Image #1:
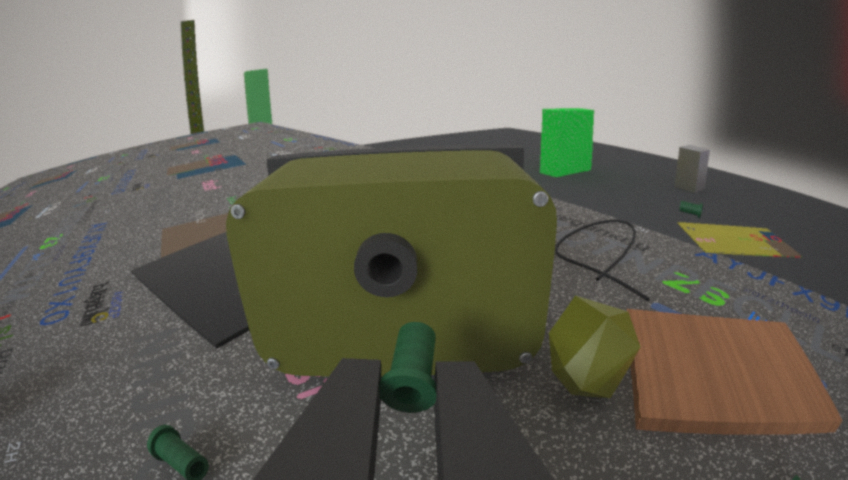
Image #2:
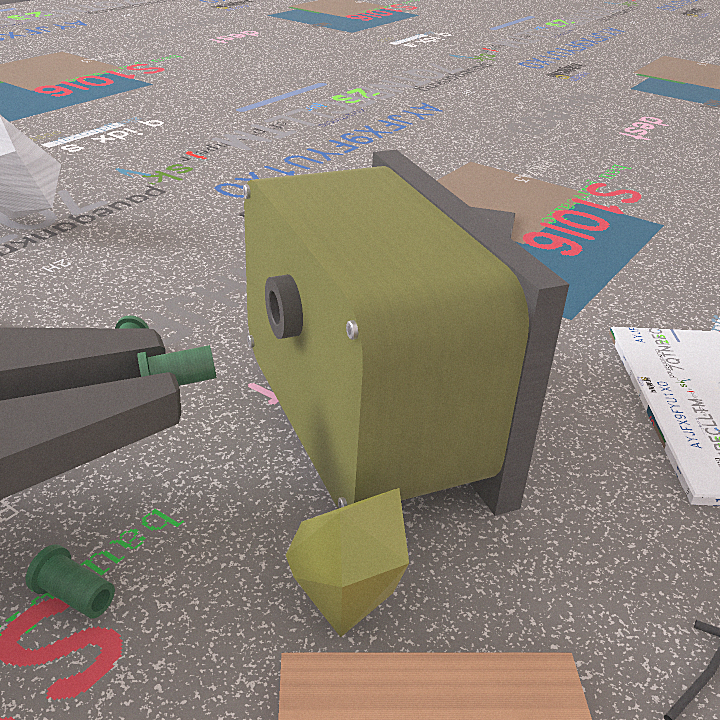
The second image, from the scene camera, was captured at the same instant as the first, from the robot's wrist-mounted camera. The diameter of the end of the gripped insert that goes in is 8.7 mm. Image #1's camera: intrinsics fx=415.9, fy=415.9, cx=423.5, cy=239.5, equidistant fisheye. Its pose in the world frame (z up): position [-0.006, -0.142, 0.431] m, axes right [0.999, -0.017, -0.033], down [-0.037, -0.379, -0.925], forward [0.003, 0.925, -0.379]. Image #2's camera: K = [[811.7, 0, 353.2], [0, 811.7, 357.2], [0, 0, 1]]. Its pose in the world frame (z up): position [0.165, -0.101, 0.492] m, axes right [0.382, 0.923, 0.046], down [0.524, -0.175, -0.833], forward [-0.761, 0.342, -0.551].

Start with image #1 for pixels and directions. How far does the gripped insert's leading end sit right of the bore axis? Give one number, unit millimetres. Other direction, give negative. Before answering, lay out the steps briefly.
Tip at (417, 336), bore at (385, 269)
Gap along the axis ≈ 19.1 mm
Pushed straight in, it lands at (416, 295)
Its miss has a component of 33.3 px right
Scale that way ≈ 3.74 px/mm
Offset = 33.3 / 3.74 = 8.9 mm
So: 8.9

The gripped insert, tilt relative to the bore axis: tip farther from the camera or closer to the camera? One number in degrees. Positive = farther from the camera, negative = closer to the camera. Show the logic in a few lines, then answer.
If it were straight, the gripped insert would be seen about 35° from end-on
It's seen about 42° from end-on
Its tail end leans 42 - 35 = 7° farther from the camera, so its tip points closer to the camera
So: -7

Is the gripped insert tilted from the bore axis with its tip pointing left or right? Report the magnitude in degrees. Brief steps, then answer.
Tip at (417, 336)
10 mm back along its center line: (411, 366)
If it were straight, that would be at (417, 363)
The difference has a component of 4.8 px left
At about 4.71 px/mm, that's 4.8 / 4.71 = 1.0 mm
Its tail end leans asin(1.0 / 10) = 6° that way, so its tip points right
So: right, 6°

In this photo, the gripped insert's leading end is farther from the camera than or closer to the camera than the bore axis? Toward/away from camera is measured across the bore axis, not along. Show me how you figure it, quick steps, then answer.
Image #1: tip at (417, 336), bore at (385, 269)
Image #2: tip at (213, 361), bore at (274, 308)
Let g be the gap along the axis, d the offset away from image #1's camera, and s the offset to the right in image #1
s ≈ 8.9 mm
In image #1 it looks 14.2 mm out along the axis: 0.45 g + 0.89 d - 0.08 s = 14.2
In image #2 it looks 17.7 mm out along the axis: 0.97 g + 0.16 d - 0.21 s = 17.7
Solving: g = 19.0 mm, d = 7.2 mm
So: farther
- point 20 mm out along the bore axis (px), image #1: (379, 309)
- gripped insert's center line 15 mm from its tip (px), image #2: (154, 373)
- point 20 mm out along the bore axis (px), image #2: (200, 320)
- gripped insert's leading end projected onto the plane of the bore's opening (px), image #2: (283, 348)
